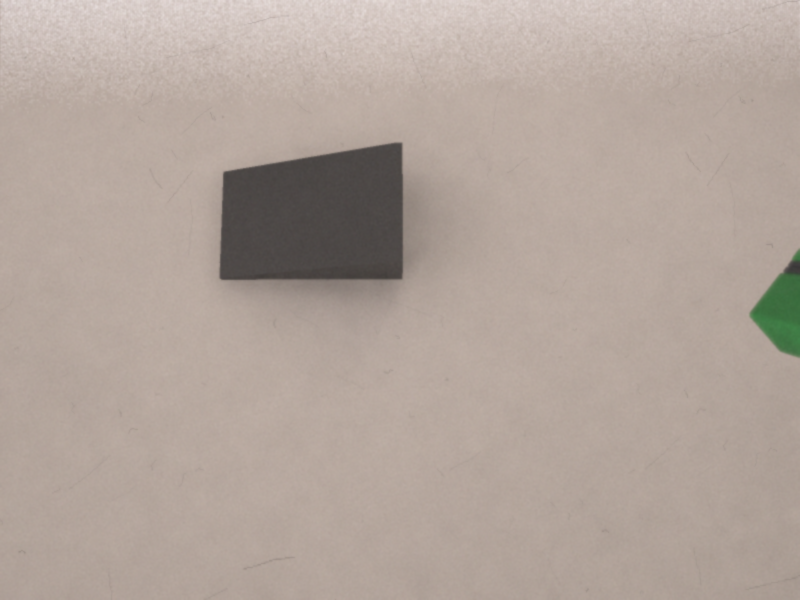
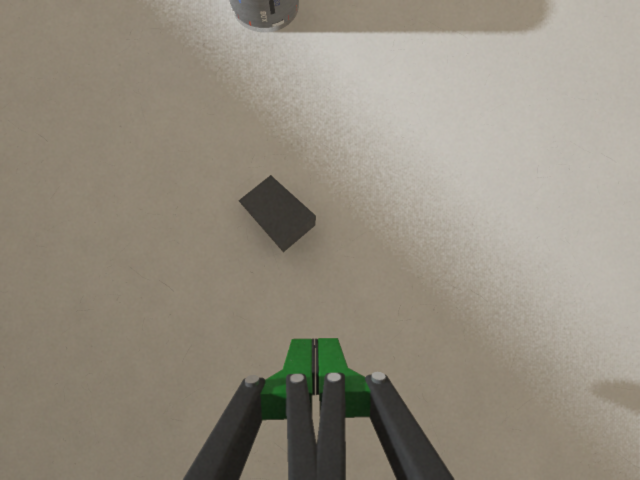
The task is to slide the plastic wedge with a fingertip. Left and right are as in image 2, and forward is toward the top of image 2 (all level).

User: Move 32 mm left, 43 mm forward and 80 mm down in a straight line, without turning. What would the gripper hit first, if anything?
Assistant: Nothing
